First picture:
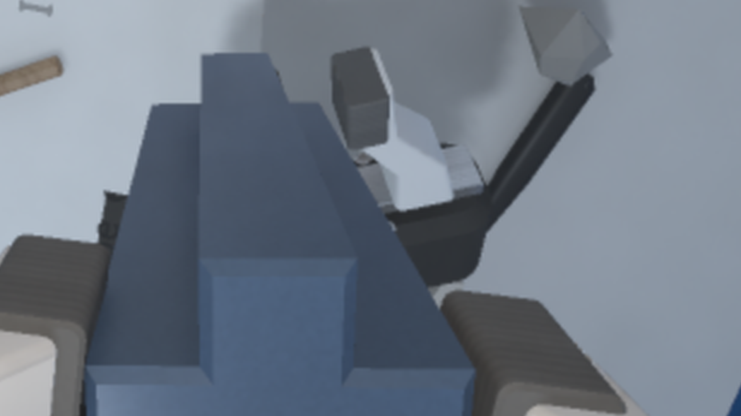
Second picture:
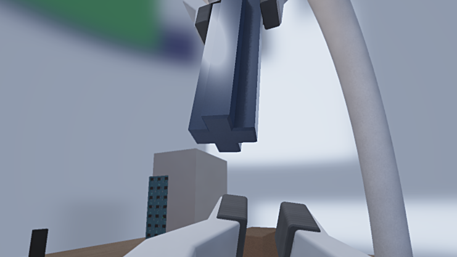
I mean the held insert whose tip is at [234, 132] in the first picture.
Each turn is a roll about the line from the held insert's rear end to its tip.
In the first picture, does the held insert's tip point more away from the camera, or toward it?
away
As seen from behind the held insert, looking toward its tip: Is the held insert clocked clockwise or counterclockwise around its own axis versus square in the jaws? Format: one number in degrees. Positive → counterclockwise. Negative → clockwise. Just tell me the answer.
8
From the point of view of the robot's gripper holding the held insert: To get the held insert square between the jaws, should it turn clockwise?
yes
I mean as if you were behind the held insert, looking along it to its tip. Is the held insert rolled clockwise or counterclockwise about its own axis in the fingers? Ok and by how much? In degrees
counterclockwise, 8°
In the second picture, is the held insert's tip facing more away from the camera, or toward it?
toward
